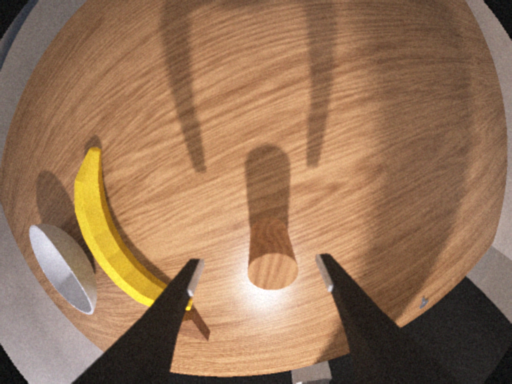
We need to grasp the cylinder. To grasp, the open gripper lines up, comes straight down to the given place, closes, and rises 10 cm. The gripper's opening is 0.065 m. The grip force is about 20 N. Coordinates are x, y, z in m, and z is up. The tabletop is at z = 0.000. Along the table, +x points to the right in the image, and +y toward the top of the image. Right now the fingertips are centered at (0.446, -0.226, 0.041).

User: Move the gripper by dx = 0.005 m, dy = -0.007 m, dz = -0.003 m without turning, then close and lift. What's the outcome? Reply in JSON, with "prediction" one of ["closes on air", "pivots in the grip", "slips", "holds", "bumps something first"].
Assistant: {"prediction": "holds"}
